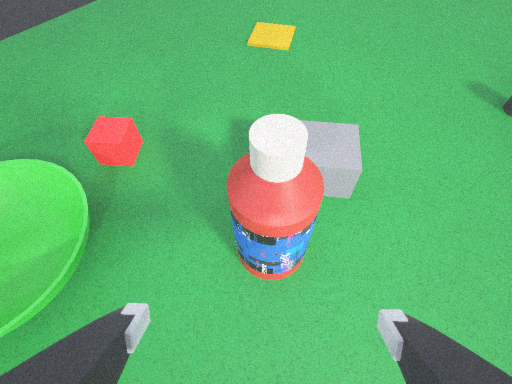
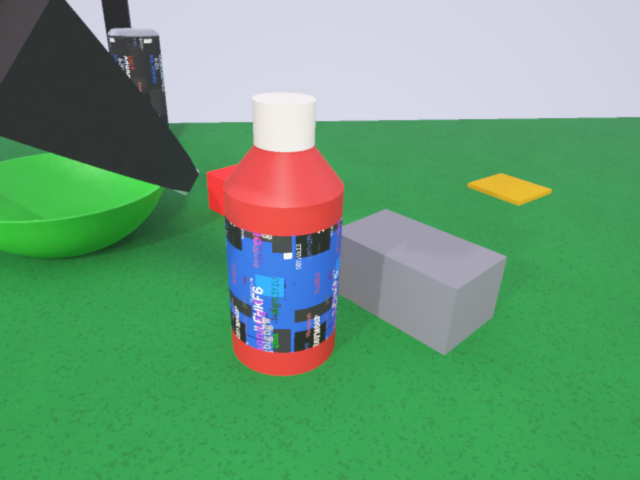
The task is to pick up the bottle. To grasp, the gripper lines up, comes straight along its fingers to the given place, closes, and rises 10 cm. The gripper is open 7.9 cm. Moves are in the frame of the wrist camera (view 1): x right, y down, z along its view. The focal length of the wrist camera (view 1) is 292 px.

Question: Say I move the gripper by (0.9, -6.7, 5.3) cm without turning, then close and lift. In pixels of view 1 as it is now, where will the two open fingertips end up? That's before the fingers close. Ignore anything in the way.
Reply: (203, 145) and (352, 146)

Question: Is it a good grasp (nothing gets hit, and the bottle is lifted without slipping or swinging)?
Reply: Yes.
